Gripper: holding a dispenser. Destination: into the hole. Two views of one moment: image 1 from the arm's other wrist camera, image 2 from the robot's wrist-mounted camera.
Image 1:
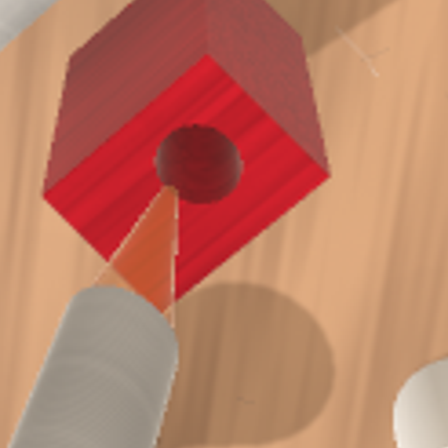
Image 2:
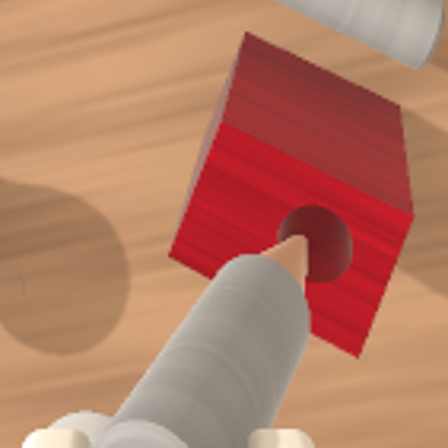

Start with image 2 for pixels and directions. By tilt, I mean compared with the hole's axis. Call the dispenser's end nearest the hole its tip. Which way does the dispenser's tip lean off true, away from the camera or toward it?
Away
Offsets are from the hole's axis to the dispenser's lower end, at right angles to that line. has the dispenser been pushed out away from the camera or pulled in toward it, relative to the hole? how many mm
pulled in toward the camera, 3.1 mm
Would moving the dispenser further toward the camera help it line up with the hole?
No
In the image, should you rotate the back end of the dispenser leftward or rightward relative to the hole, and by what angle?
Rightward, 10°
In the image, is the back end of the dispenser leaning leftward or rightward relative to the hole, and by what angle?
Leftward, 10°
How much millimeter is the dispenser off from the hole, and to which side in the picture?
2.4 mm to the left
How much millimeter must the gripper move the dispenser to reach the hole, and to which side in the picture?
2.4 mm to the right
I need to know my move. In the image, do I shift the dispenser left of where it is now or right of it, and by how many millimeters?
Right of it, 2.4 mm
